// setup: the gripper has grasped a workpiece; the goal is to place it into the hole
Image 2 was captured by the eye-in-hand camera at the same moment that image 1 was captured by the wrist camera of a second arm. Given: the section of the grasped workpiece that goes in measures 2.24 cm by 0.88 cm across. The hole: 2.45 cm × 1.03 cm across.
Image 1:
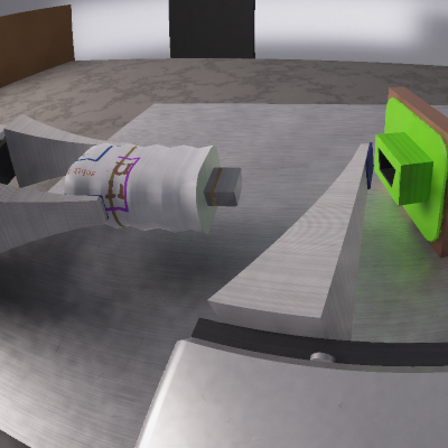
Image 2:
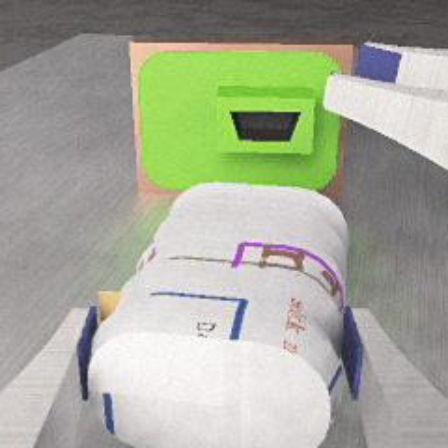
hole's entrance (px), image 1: [385, 168]
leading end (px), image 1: [238, 187]
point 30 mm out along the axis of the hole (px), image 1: [323, 174]
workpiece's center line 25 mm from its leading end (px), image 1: [187, 186]
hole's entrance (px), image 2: [264, 126]
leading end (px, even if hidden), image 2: [262, 216]
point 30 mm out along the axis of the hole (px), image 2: [263, 156]
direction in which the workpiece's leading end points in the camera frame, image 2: [0.18, -0.44, 0.88]
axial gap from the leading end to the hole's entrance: 69.1 mm
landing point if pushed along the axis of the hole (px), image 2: [264, 134]
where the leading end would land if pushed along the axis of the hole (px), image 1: [385, 173]
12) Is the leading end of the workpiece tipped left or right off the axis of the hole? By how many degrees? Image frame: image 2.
6° right
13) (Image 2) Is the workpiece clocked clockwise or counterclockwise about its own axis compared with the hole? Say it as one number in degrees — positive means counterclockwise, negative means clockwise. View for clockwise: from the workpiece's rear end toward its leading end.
0
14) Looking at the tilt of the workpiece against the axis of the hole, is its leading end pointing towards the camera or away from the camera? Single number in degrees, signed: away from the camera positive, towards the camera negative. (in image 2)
1
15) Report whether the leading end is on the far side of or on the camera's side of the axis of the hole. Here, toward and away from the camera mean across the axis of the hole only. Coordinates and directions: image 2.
far side
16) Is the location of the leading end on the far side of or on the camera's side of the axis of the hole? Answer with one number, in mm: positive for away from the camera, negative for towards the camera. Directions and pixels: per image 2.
3.0
